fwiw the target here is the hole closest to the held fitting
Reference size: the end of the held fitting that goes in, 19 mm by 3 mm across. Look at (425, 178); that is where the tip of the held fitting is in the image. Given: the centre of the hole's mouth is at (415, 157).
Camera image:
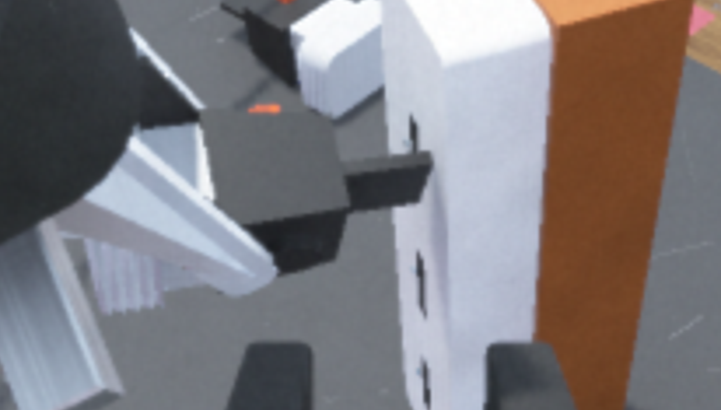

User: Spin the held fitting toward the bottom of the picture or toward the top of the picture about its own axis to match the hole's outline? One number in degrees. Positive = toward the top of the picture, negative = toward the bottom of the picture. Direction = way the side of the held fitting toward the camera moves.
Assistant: 23
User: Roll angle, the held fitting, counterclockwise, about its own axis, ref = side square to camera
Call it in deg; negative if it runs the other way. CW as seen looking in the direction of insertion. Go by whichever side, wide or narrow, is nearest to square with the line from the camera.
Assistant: 26
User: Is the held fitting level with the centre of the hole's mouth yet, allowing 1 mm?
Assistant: yes
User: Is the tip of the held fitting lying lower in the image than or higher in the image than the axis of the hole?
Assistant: lower
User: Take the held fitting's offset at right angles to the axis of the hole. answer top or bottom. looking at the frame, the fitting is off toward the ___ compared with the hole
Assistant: bottom
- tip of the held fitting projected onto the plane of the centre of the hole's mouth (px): (429, 176)
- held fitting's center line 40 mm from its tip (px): (241, 202)
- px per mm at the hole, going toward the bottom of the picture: 4.6
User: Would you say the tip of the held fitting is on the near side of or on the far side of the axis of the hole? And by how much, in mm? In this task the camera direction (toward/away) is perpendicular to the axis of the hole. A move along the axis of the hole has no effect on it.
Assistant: Unclear from this view: probably between 12.0 mm to the near side and 2.0 mm to the far side. I'd look again from closer, or from another side.
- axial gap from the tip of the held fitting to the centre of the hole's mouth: 1.0 mm
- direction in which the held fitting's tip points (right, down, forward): [0.97, -0.17, 0.19]
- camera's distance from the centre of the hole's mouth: 27.1 cm
